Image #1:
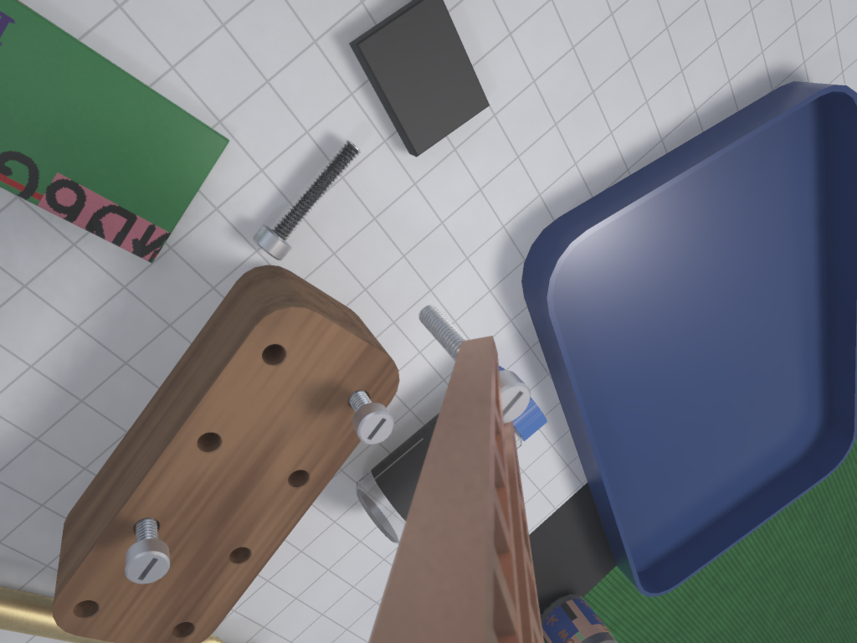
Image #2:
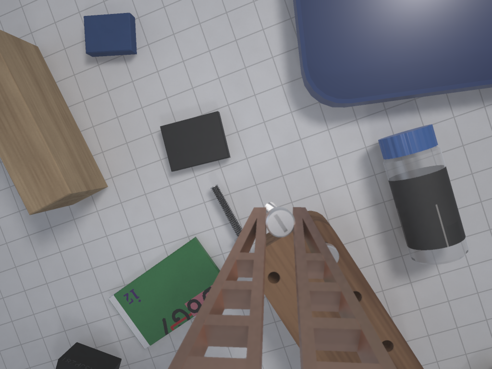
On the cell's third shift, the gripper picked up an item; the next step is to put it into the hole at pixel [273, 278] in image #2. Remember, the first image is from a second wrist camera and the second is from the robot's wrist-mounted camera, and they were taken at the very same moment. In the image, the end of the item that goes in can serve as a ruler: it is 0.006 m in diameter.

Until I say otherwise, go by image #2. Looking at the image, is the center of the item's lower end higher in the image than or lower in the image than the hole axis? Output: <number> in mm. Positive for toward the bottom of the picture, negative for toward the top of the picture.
-43
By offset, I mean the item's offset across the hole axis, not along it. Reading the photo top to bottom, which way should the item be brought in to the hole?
Toward the bottom
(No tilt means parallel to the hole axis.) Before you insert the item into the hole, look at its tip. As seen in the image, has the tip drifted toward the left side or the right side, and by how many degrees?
The left side, 7 degrees
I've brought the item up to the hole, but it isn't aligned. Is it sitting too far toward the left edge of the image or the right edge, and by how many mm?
The left edge, 2 mm
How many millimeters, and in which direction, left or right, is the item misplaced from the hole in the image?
2 mm, left
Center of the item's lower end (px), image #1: x=427, y=313
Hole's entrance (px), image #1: x=274, y=355
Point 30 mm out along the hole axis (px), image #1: x=297, y=408
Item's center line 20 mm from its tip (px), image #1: x=461, y=351
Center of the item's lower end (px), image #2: x=270, y=207
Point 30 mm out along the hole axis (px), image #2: x=273, y=299
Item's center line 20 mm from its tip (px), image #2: x=274, y=213
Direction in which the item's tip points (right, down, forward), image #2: [-0.01, -0.07, 1.00]
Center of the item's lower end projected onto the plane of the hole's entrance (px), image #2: x=271, y=203
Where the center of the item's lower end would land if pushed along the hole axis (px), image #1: x=404, y=291
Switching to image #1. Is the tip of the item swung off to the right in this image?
No.
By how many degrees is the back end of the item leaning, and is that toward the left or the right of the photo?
2°, toward the right.
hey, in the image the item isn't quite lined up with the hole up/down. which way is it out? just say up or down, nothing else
up
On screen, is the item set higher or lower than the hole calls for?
higher
